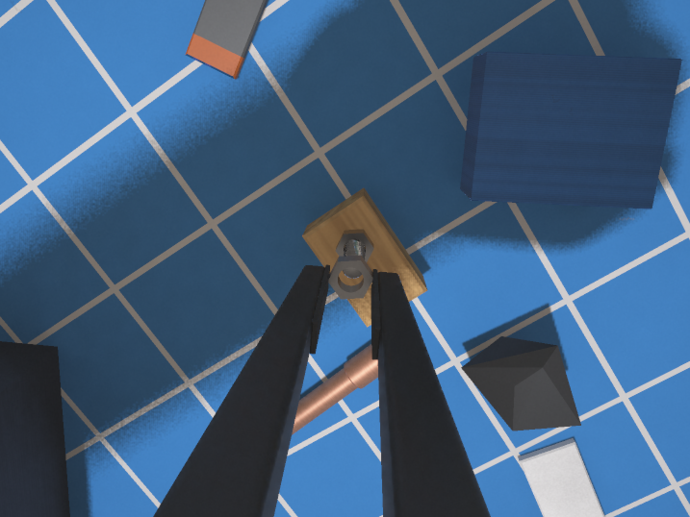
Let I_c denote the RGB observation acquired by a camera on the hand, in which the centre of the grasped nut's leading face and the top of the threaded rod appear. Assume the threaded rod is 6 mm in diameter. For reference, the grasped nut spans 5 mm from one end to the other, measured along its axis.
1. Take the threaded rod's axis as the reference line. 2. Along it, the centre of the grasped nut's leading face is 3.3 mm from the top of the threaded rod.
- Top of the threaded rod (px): [353, 267]
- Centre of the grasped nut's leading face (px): [351, 273]
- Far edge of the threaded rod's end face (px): [352, 278]
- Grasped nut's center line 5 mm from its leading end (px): [350, 279]
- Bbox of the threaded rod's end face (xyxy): [341, 257, 364, 278]
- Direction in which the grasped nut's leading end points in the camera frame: [0.05, -0.28, 0.96]
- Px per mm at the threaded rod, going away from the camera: 3.7
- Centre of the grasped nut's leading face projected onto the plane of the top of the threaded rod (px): [351, 269]
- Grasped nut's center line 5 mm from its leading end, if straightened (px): [350, 279]
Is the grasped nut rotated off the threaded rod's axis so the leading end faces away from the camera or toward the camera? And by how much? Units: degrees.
0 degrees
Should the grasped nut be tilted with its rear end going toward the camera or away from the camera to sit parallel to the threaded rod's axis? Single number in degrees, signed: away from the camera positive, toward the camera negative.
0
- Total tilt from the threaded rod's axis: 0 degrees
